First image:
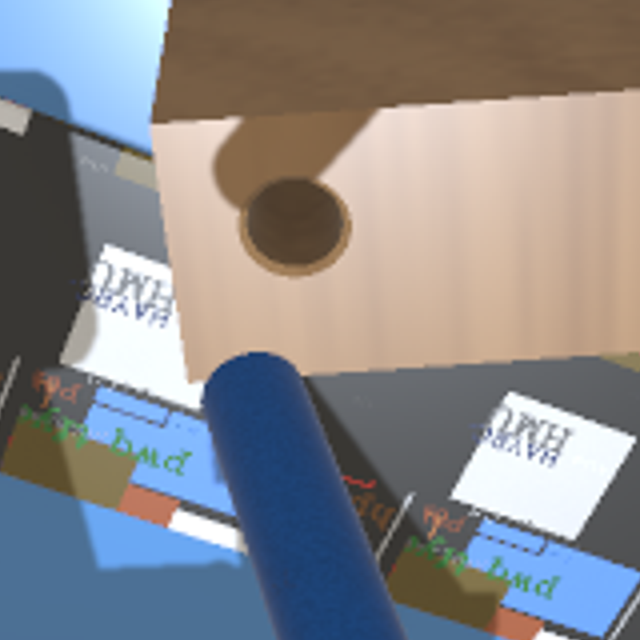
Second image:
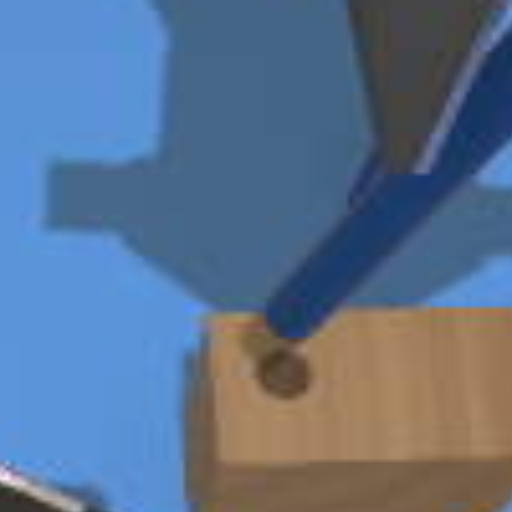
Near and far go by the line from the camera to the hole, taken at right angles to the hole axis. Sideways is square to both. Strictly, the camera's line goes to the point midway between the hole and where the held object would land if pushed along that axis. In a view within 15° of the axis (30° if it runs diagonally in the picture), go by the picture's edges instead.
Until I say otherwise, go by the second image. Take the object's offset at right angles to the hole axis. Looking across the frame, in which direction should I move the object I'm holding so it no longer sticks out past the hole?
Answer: To the right.

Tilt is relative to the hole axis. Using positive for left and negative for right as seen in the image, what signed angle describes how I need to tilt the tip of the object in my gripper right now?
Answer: -13°

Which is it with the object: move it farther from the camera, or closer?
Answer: Move it farther from the camera, 3.9 mm.
